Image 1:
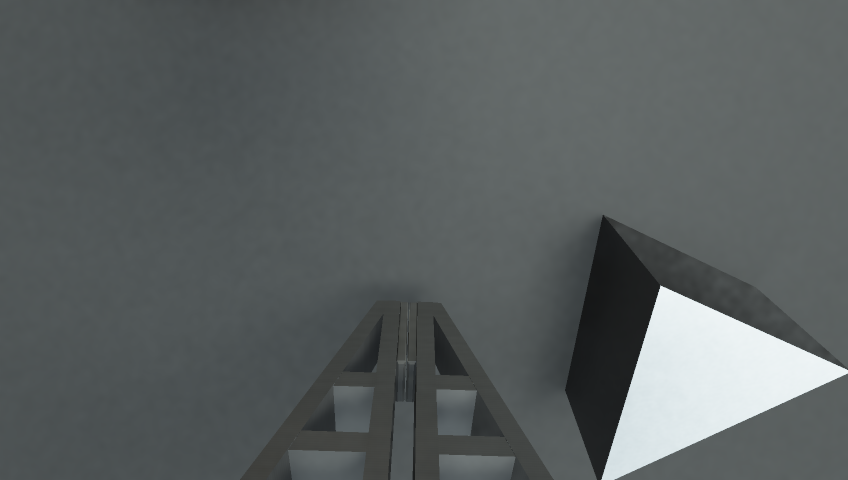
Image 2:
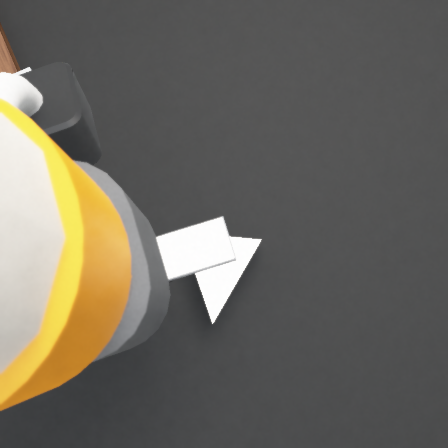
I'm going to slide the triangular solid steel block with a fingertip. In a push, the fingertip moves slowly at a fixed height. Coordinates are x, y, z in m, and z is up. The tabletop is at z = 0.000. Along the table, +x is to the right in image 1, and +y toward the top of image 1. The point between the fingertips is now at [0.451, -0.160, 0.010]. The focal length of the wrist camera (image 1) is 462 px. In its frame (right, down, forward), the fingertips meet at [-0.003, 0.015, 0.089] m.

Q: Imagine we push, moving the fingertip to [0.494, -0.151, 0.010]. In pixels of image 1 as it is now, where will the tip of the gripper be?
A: [641, 281]

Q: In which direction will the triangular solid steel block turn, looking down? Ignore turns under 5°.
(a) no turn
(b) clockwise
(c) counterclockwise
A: b
